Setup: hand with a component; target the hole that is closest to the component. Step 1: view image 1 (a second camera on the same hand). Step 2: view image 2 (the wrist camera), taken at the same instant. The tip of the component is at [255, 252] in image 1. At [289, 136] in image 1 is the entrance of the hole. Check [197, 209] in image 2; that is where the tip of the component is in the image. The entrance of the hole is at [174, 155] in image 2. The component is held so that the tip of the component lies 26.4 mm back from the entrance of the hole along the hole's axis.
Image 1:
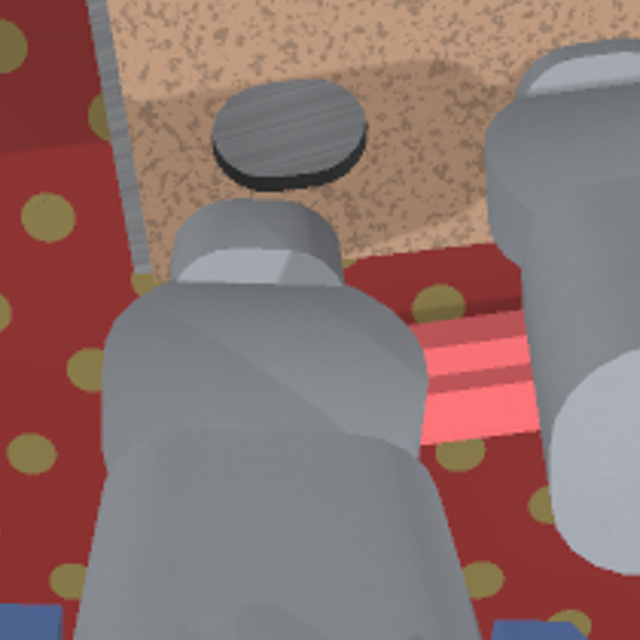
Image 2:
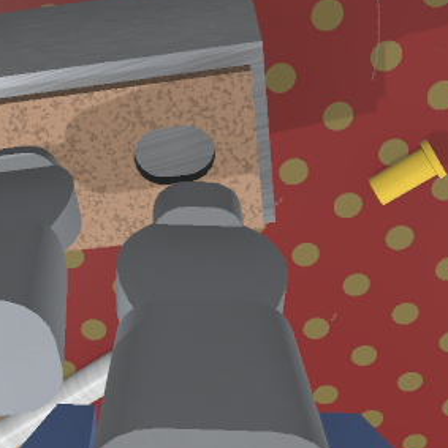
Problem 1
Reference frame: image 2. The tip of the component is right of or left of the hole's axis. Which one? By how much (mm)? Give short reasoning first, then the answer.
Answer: Leading end at [197, 209], hole at [174, 155]
Gap along the axis ≈ 26.4 mm
Pushed straight in, it lands at [194, 153]
Its miss has a component of 20.0 px right
Scale that way ≈ 4.61 px/mm
Offset = 20.0 / 4.61 = 4.3 mm
Answer: Right, 4.3 mm
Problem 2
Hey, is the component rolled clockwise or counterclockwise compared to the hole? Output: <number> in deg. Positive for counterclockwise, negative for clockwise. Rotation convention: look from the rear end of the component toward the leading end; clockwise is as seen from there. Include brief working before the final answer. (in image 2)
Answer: Across its leading end, its midline runs from [155, 208] to [238, 211]
Matched to the hole, that would run from [156, 214] to [238, 205]
So it's rolled about 10° clockwise
Answer: -10
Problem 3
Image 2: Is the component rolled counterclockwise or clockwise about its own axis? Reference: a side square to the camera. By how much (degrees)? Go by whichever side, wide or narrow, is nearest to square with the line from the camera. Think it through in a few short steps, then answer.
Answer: Across its leading end, its midline runs from [155, 208] to [238, 211]
Square to the camera, that would run from [155, 212] to [238, 207]
So it's rolled about 5° clockwise
Answer: Clockwise, 5°
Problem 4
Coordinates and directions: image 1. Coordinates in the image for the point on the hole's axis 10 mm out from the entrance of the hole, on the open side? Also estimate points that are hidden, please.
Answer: [292, 175]
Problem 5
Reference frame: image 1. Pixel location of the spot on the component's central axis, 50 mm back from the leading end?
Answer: [268, 558]
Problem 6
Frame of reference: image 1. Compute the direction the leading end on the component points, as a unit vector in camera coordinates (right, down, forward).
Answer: [0.03, -0.59, 0.81]
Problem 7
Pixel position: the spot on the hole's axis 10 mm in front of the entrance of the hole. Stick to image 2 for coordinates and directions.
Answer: [174, 175]
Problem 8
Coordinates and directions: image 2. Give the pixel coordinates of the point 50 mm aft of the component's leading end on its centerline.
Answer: [204, 366]
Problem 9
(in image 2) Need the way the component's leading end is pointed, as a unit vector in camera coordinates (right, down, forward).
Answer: [0.03, -0.59, 0.81]
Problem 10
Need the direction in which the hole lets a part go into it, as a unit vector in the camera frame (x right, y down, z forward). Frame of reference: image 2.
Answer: [0.03, -0.59, 0.81]
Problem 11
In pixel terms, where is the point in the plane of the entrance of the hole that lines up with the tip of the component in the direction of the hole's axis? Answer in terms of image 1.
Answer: [251, 141]
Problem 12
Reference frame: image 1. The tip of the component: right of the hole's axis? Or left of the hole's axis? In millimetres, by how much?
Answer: Left, 4.4 mm
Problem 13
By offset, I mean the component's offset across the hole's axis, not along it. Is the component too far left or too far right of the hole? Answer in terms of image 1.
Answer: left
